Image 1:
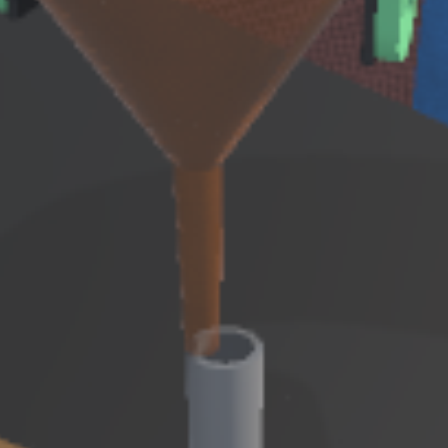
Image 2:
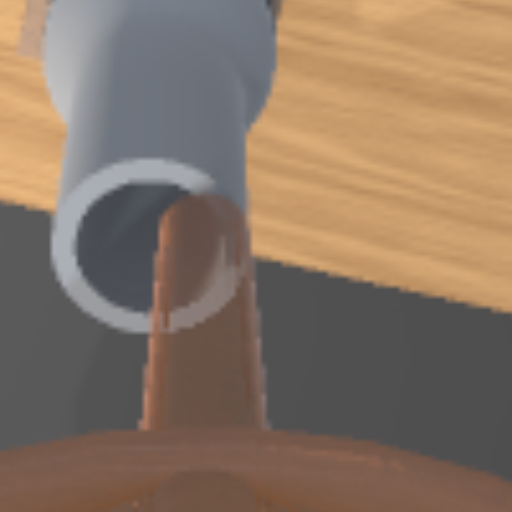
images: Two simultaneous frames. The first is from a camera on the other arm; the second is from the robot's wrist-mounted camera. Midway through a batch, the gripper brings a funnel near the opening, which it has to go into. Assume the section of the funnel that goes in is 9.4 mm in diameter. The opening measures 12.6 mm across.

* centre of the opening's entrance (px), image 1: (224, 347)
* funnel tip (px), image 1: (202, 346)
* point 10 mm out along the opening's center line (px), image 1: (224, 305)
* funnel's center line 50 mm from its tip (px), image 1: (195, 109)
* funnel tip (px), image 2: (204, 233)
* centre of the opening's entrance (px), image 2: (150, 248)
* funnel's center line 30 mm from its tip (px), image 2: (204, 431)
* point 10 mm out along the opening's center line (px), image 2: (147, 307)
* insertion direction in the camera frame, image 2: [0.00, -0.47, 0.88]
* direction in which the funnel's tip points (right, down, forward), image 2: [0.00, -0.47, 0.88]
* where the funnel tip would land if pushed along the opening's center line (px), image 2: (204, 232)
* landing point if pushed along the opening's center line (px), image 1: (202, 346)
